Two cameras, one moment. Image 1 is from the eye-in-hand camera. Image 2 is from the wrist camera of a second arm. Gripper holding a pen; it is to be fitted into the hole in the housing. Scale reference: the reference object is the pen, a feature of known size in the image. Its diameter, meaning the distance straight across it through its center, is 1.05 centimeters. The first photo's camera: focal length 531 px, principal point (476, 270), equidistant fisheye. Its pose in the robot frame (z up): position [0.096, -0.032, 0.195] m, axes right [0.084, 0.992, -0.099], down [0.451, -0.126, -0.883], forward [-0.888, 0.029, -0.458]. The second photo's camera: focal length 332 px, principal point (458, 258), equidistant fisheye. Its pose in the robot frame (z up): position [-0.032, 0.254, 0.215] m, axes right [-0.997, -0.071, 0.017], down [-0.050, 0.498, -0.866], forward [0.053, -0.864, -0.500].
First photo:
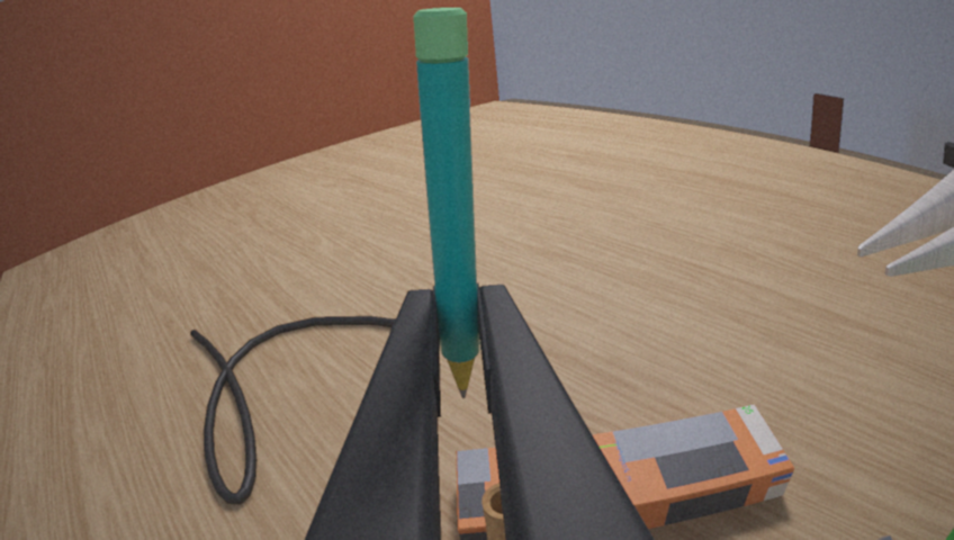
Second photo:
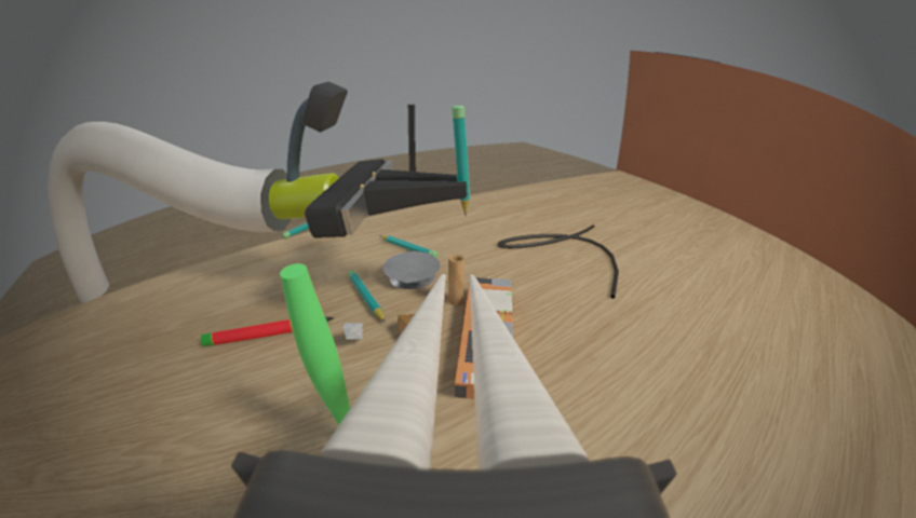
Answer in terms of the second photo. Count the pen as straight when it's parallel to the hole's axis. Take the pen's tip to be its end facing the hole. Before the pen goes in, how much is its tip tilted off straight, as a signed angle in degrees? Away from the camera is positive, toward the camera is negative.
+3°
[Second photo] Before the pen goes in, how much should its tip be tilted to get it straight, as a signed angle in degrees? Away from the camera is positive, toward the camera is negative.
-3°
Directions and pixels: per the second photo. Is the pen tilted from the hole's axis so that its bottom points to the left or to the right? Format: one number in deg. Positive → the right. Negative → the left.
5
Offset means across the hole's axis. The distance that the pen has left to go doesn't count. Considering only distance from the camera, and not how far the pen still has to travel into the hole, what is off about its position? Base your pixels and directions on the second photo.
It is too far from the camera
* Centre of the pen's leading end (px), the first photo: (463, 397)
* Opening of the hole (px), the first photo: (506, 499)
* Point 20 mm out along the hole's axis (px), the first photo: (502, 460)
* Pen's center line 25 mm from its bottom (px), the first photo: (458, 330)
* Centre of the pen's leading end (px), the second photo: (465, 216)
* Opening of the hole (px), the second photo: (456, 258)
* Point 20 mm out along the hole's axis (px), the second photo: (456, 239)
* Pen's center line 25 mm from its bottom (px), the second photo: (464, 191)
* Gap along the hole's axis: 40.9 mm
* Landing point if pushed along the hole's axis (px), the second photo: (464, 254)
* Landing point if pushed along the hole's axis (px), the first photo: (477, 486)
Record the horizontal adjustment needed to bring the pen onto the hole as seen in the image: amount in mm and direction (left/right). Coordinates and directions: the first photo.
8.8 mm right
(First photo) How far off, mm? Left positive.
8.8 mm
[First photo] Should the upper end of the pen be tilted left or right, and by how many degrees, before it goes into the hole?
Left, 3 degrees
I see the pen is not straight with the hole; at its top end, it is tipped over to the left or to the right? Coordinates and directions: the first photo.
It is tipped to the right.
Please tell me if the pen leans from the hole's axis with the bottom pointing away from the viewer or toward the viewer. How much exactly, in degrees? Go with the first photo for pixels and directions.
5 degrees away
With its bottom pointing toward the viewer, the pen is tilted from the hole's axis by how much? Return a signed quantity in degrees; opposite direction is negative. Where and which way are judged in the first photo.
-5
